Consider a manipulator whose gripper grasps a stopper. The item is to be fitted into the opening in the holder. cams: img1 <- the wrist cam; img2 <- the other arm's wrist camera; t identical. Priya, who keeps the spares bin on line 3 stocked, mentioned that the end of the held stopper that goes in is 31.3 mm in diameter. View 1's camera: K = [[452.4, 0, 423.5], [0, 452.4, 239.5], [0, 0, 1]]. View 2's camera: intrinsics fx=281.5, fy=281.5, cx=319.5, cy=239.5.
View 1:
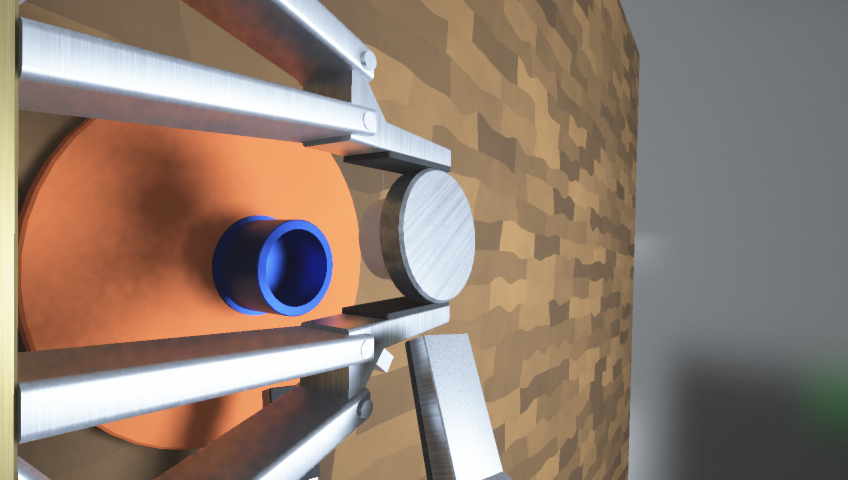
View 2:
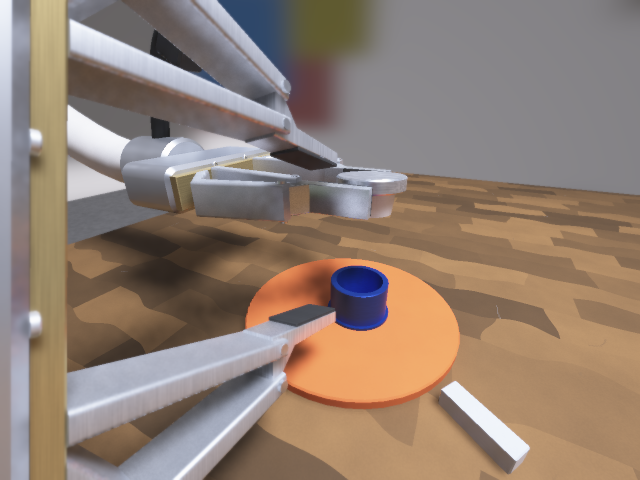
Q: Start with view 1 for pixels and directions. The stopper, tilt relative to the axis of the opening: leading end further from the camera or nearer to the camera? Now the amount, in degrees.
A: Further, 2°

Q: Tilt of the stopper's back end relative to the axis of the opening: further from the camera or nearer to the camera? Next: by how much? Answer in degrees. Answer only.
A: Nearer, 2°

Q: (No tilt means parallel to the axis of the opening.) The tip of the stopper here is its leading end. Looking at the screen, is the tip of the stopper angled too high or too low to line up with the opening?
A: Too low

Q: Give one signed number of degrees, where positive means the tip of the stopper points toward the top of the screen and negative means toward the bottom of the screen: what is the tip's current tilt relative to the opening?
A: -4
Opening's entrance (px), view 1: (298,267)
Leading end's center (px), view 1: (386,239)
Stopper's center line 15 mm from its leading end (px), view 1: (420,236)
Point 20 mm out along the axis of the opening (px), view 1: (334,270)
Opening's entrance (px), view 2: (359,279)
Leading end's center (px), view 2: (369,212)
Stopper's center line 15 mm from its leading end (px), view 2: (370,189)
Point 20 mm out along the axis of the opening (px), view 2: (361,253)
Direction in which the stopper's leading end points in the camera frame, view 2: [0.00, 0.94, 0.35]
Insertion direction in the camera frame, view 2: [0.00, 0.91, 0.42]
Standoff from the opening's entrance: 45.2 mm
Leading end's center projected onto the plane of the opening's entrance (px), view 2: (364,271)
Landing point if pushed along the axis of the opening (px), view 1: (299,237)

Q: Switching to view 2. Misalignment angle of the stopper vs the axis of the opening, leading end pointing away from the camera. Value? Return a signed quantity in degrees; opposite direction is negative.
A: -4

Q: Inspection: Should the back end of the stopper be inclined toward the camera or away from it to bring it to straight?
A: The back end should be inclined 4° toward the camera.
